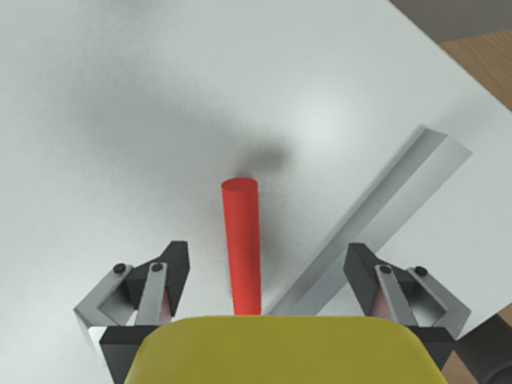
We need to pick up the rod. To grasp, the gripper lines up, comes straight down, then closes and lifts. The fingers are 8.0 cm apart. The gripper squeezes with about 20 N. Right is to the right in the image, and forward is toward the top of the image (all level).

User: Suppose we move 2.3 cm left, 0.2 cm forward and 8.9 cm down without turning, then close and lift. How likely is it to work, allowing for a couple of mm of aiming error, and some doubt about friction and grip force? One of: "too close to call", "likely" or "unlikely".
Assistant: too close to call
